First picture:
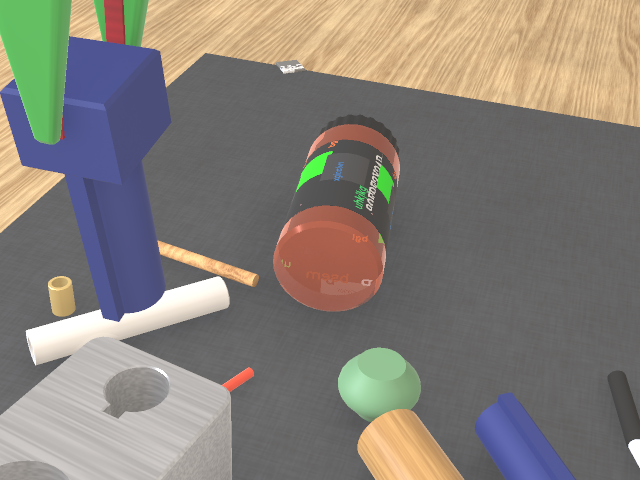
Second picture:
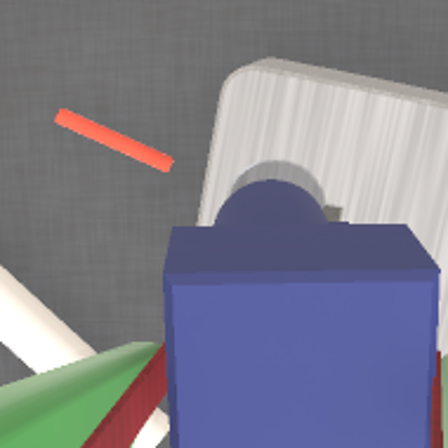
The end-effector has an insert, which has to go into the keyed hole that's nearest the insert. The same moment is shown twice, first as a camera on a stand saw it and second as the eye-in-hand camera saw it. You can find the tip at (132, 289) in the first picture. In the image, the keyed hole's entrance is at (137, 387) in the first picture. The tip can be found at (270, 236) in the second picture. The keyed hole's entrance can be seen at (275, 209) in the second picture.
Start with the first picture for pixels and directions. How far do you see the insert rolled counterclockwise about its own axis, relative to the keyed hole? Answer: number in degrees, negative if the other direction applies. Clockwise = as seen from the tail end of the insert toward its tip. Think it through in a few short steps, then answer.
Across its tip, its midline runs from (102, 282) to (162, 295)
Matched to the keyed hole, that would run from (105, 278) to (159, 300)
So it's rolled about 11° counterclockwise
=> 11
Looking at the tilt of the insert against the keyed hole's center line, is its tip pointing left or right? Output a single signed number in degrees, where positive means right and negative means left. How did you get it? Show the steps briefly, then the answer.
Tip at (132, 289)
50 mm back along its center line: (101, 153)
If it were straight, that would be at (117, 140)
The difference has a component of 17.7 px left
At about 3.89 px/mm, that's 17.7 / 3.89 = 4.6 mm
Its tail end leans asin(4.6 / 50) = 5° that way, so its tip points right
=> 5
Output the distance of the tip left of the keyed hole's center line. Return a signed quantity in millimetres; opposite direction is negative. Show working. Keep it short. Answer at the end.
Tip at (132, 289), keyed hole at (137, 387)
Gap along the axis ≈ 44.6 mm
Pushed straight in, it lands at (142, 396)
Its miss has a component of 4.4 px right
Scale that way ≈ 3.11 px/mm
Offset = 4.4 / 3.11 = 1.4 mm
=> -1.4
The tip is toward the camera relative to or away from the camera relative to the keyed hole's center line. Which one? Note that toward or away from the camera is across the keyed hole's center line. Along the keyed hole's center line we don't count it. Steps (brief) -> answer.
Tip at (132, 289), keyed hole at (137, 387)
Gap along the axis ≈ 44.6 mm
Pushed straight in, it lands at (142, 396)
Its miss has a component of 9.8 px toward the camera
Scale that way ≈ 2.12 px/mm
Offset = 9.8 / 2.12 = 4.6 mm
=> Toward
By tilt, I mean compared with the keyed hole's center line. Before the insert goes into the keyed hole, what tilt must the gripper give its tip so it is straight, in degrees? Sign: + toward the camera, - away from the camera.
+6°
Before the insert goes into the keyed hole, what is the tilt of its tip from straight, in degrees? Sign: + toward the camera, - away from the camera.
-6°
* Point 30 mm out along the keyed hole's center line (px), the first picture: (130, 317)
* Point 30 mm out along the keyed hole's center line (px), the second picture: (261, 239)
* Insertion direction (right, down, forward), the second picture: [0.02, -0.31, 0.95]
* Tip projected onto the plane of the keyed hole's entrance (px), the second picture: (290, 193)
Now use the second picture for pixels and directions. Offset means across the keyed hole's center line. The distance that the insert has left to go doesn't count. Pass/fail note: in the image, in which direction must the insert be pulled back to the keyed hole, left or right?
Left
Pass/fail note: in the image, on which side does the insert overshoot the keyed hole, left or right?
Right
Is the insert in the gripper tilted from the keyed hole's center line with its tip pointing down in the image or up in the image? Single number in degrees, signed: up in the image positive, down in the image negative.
1
